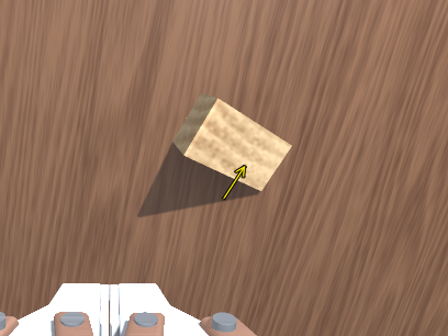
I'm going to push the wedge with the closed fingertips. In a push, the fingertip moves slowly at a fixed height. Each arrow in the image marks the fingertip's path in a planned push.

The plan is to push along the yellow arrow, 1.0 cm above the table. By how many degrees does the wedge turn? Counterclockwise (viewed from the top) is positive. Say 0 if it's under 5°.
21
